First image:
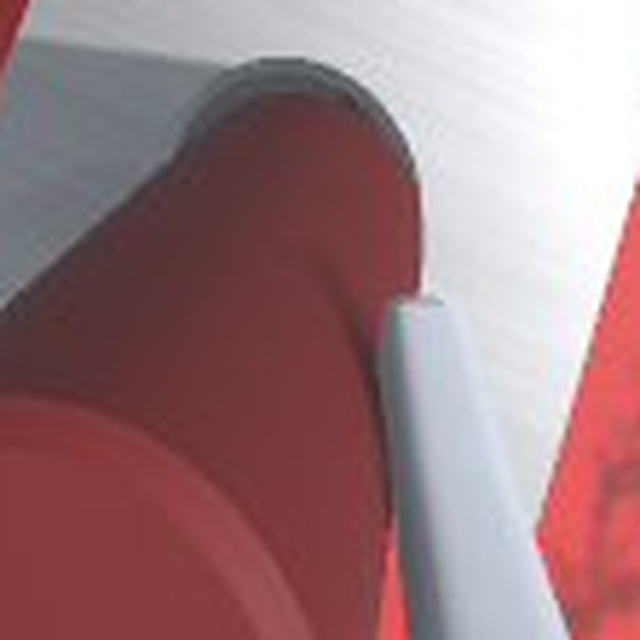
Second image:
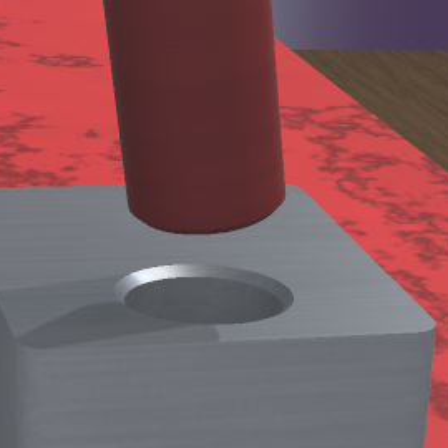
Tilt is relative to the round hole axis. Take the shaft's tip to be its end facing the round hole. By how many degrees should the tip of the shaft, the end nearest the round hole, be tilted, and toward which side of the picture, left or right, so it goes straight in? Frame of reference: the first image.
9.5° to the left

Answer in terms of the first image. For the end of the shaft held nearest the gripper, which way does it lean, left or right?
left

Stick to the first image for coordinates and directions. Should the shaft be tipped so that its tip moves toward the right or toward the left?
Its tip should move toward the left.
